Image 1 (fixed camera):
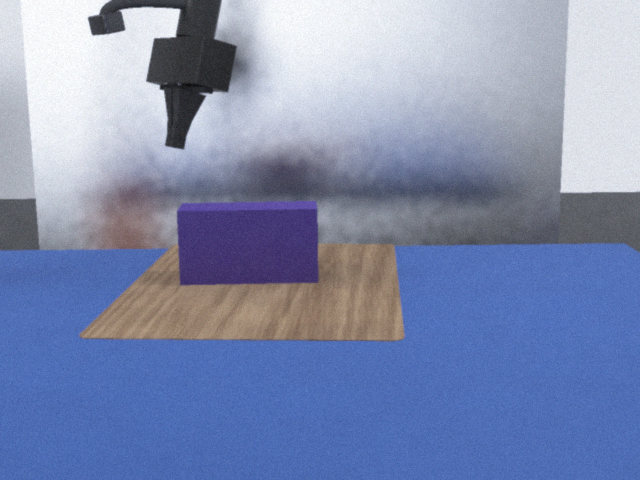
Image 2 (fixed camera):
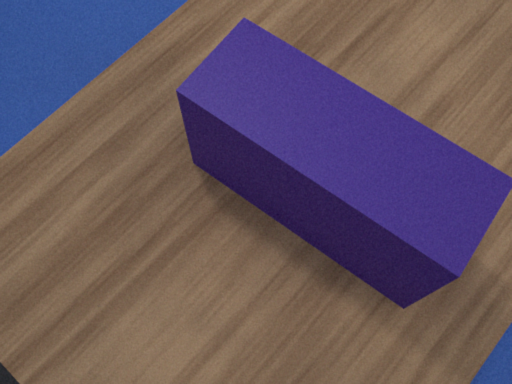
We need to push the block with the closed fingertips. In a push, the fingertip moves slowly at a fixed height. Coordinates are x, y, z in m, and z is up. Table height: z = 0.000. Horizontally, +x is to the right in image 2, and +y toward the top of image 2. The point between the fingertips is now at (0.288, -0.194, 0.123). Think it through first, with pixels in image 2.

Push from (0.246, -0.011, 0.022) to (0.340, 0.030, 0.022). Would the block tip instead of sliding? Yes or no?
Center of mass: (327, 170)
Path: (186, 233) to (360, 164)
The push is 0.022 m up, and the edge of the base is 0.030 m past the center of mass.
Tipping takes table friction over about 1.4, and most tables have less.
Answer: No
